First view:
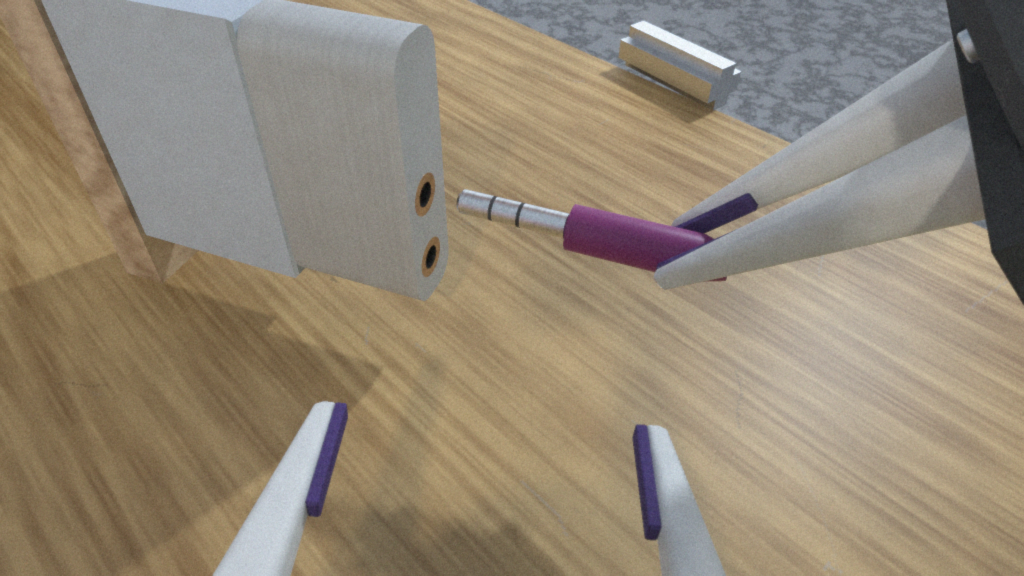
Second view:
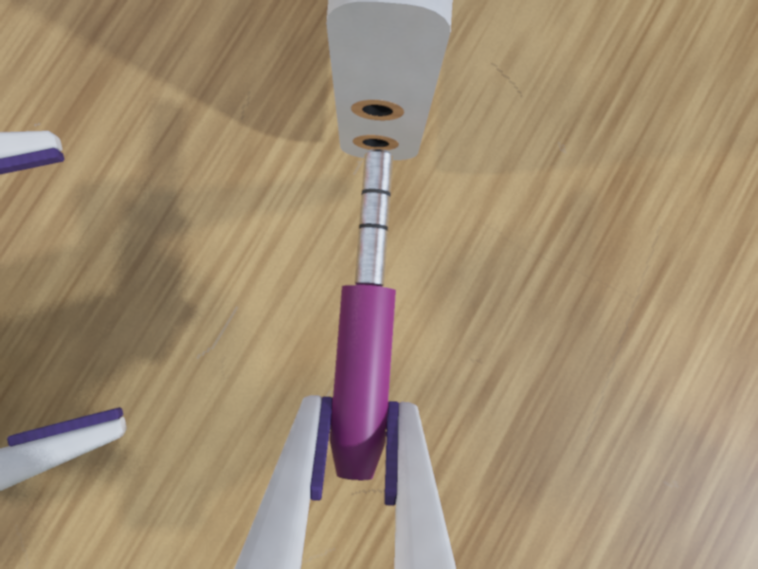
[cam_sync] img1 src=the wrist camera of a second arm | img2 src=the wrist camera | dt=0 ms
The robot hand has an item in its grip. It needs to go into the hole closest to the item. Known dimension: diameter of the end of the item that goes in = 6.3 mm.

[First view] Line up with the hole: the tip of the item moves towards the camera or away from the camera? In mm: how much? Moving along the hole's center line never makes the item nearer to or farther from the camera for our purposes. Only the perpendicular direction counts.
Towards, 0.8 mm
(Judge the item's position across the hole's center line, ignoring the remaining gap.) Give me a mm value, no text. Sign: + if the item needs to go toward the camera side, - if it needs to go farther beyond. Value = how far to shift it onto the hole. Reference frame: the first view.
0.8
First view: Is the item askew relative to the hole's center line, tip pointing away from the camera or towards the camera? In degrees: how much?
0.0°
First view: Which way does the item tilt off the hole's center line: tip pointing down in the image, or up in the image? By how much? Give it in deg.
0.0°
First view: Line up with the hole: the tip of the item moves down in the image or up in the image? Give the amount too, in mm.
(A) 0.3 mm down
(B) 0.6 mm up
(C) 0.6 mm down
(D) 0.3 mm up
C
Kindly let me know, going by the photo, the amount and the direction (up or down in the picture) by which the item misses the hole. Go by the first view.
Up, 0.6 mm
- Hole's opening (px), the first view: (425, 194)
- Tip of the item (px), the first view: (459, 200)
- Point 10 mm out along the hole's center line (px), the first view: (460, 203)
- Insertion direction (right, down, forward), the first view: [-0.93, -0.25, 0.25]
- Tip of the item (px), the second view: (379, 152)
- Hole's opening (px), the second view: (377, 110)
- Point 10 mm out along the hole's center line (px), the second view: (374, 154)
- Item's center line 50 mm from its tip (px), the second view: (361, 383)
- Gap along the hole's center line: 9.4 mm
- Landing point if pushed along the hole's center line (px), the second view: (382, 110)
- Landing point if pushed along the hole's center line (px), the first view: (427, 192)
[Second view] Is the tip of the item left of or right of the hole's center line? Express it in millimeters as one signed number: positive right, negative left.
1.0
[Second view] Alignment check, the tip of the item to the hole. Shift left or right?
Left
